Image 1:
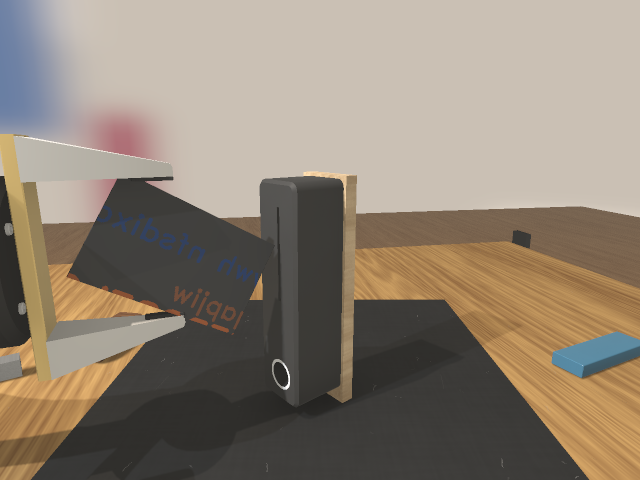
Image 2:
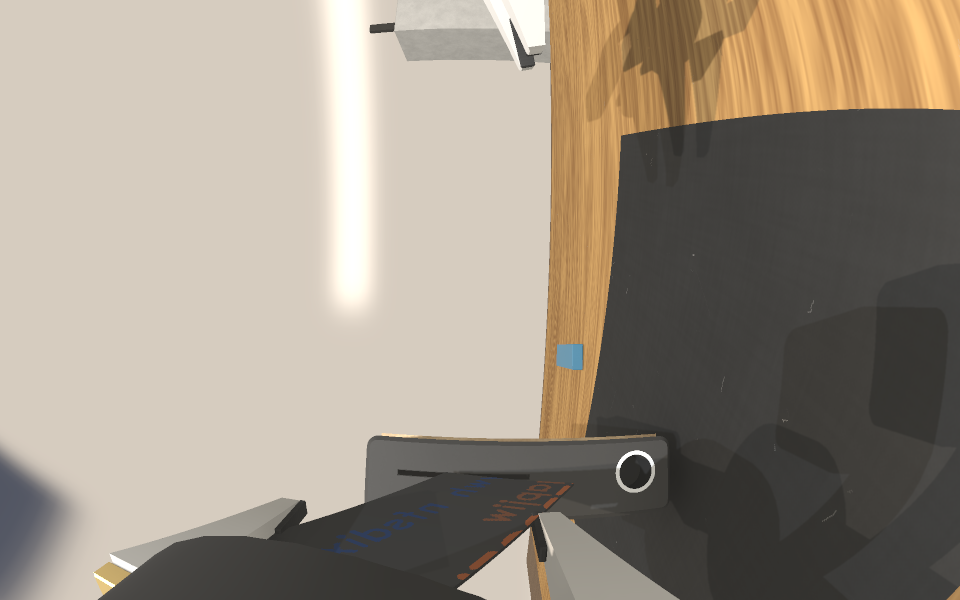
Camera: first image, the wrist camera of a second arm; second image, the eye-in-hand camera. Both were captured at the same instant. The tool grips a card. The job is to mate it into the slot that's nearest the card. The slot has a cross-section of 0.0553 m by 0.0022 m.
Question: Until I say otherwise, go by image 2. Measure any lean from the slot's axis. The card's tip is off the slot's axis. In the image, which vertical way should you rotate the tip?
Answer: Down
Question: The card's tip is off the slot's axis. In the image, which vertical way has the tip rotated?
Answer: Up
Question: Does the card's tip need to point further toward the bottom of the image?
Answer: Yes
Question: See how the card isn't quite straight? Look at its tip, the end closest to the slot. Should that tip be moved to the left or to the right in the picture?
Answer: Left
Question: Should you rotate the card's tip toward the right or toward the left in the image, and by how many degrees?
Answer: Toward the left, 30.7°
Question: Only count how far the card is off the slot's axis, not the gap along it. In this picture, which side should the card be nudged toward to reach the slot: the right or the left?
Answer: It should be nudged toward the left.
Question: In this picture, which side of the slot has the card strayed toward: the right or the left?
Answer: It has strayed toward the right.
